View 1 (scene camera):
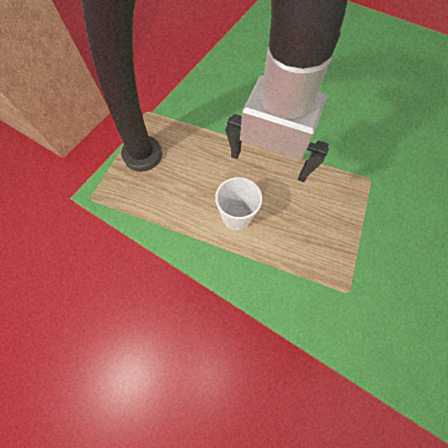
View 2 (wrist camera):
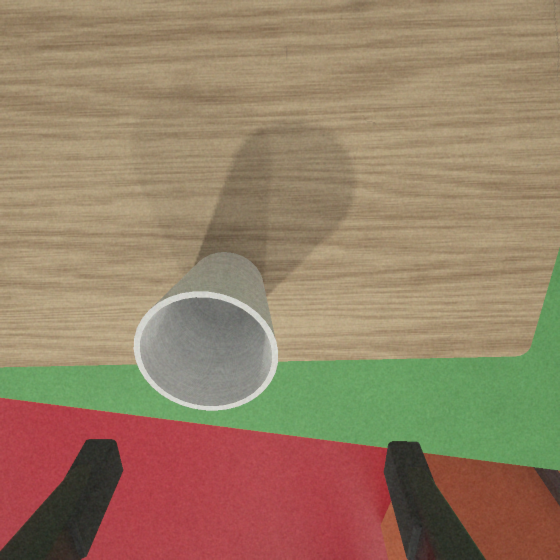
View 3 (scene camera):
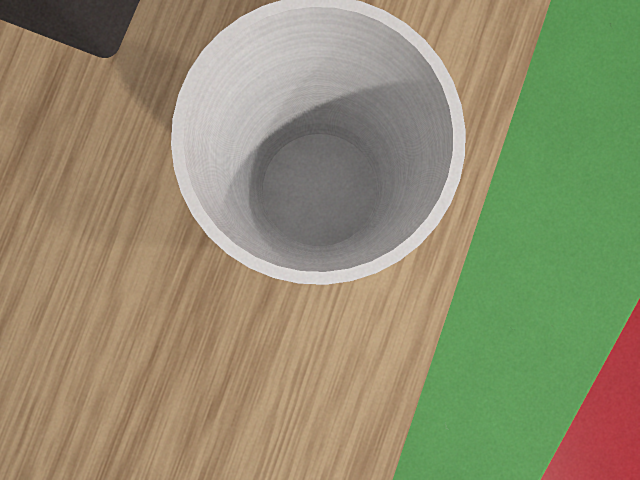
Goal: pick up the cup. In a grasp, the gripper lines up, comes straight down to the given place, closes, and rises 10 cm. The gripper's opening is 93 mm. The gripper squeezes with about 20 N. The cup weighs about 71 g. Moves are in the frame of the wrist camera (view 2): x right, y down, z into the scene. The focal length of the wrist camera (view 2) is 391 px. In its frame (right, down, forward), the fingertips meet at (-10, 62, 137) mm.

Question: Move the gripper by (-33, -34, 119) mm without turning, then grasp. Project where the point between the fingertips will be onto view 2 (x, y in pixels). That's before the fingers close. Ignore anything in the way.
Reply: (215, 322)

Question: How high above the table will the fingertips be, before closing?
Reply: 57 mm

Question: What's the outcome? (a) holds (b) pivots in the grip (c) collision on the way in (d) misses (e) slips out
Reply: a

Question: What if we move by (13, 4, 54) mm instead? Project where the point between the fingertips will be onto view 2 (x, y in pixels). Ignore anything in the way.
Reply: (287, 414)

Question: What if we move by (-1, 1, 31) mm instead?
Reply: (255, 426)

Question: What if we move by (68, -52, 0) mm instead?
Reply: (446, 309)

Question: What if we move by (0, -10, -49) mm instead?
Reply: (237, 508)
